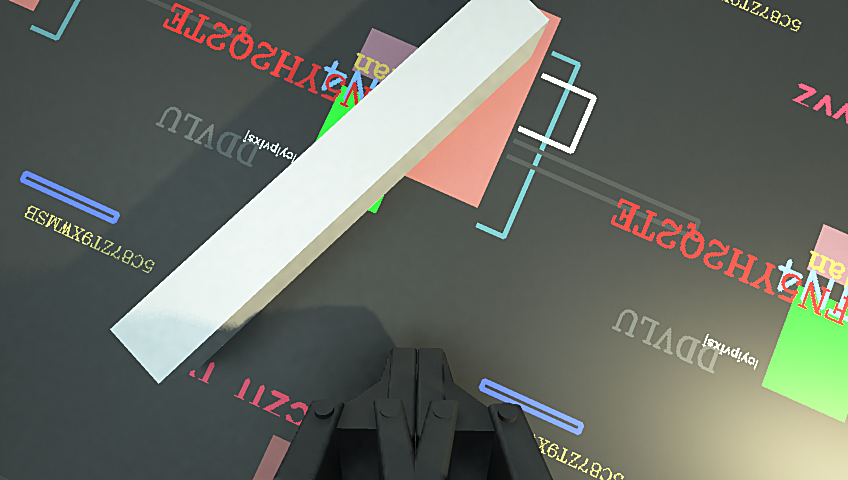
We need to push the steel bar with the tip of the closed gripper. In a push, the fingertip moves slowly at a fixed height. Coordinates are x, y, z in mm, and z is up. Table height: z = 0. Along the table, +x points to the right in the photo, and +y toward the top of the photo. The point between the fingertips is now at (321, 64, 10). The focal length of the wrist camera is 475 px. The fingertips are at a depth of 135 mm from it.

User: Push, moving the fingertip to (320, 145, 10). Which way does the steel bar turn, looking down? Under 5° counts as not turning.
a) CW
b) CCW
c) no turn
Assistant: b
